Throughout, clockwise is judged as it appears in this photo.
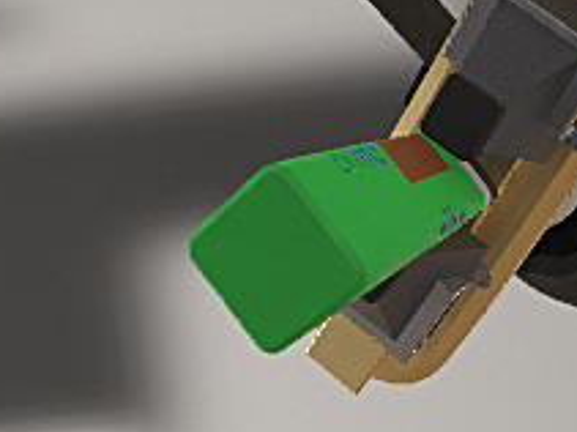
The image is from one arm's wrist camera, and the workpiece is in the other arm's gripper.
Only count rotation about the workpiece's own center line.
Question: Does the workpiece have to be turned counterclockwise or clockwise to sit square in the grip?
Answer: Counterclockwise
